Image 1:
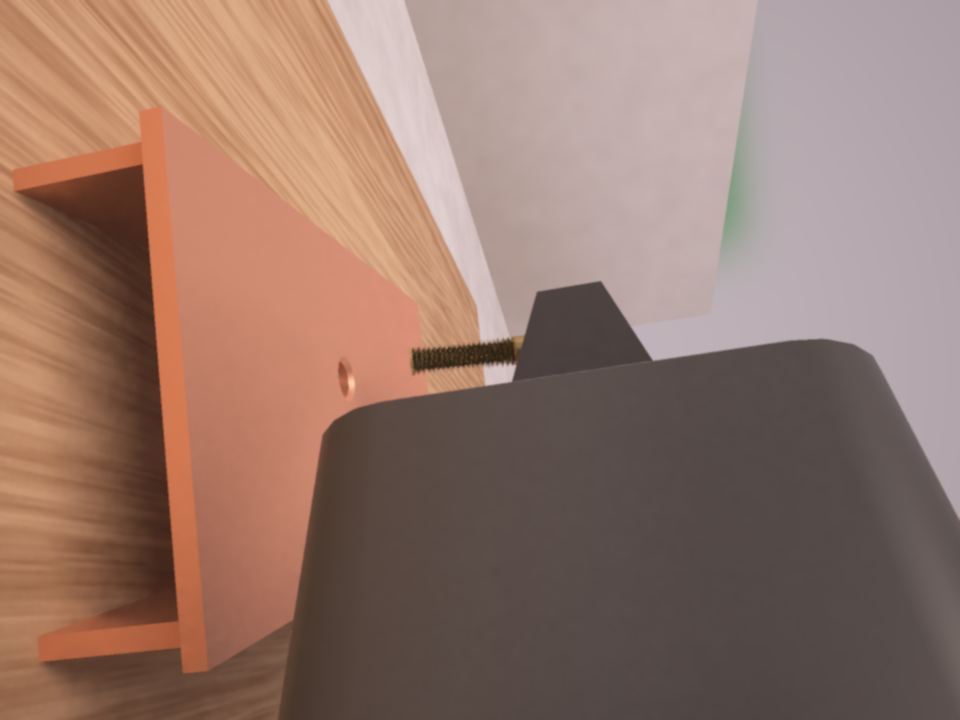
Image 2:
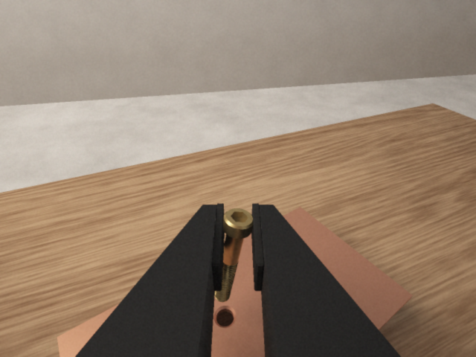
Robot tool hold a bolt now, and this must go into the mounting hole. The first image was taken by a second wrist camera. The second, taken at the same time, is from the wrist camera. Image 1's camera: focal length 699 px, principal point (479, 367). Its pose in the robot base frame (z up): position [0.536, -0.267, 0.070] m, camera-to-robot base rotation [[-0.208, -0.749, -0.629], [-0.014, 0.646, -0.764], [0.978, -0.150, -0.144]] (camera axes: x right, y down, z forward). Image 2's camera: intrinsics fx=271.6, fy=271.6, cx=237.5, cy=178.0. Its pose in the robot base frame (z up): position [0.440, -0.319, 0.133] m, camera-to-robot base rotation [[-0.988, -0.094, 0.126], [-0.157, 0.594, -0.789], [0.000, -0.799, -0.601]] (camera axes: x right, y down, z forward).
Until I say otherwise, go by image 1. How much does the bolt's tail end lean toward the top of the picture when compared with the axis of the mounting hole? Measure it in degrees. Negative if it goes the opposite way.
-3.2
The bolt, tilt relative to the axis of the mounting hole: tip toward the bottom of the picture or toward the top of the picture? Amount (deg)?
Up, 3.2°
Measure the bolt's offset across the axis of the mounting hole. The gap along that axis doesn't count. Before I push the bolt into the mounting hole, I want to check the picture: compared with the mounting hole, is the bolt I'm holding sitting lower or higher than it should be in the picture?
higher
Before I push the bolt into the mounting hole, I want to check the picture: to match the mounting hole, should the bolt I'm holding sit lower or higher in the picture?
lower
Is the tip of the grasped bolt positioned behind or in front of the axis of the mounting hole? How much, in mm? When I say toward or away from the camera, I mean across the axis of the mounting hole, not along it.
Behind, 0.3 mm
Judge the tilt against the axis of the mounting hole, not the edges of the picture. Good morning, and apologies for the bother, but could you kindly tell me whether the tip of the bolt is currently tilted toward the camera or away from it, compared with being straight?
Toward
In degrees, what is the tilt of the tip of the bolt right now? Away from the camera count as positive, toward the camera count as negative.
-9.9°
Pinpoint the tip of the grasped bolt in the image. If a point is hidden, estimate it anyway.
(410, 361)
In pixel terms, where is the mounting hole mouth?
(346, 379)
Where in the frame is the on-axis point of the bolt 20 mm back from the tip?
(512, 351)
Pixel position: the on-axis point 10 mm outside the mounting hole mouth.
(395, 371)
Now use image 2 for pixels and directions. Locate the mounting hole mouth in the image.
(225, 316)
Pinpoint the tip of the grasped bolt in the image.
(222, 295)
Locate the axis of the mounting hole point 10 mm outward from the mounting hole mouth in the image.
(224, 303)
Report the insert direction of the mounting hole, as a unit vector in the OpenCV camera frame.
[0.00, 0.80, 0.60]
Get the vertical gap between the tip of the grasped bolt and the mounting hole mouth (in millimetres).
13.2 mm
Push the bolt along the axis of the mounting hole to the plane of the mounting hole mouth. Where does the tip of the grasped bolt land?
(223, 313)
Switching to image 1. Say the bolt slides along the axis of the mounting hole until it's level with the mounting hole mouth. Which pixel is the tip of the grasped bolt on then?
(346, 371)
